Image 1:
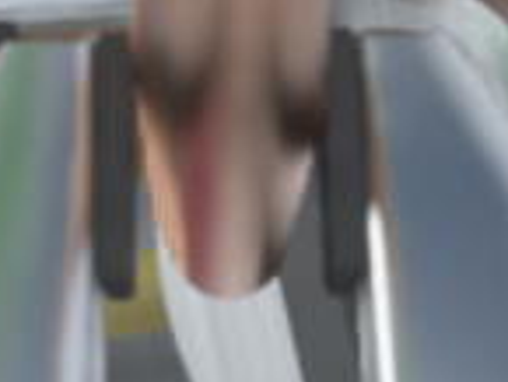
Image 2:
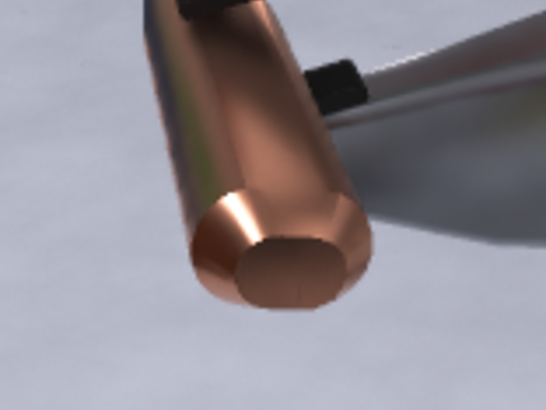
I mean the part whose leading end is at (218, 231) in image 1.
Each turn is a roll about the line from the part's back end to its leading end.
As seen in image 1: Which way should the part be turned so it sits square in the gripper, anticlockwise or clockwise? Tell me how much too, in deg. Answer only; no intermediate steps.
clockwise, 24°
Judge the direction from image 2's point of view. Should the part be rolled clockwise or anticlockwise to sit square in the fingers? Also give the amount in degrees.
anticlockwise, 24°
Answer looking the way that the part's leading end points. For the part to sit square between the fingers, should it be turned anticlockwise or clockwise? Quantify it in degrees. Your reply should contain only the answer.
clockwise, 24°
